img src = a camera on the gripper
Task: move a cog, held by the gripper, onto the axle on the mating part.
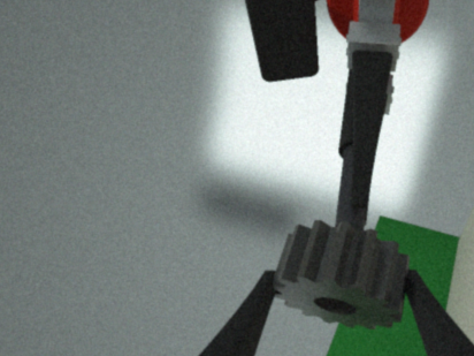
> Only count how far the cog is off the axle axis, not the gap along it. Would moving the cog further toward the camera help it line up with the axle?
No

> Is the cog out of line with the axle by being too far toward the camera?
Yes

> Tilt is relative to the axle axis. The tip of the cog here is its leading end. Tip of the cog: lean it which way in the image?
Left

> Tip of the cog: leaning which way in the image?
Right

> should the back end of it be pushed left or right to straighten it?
right
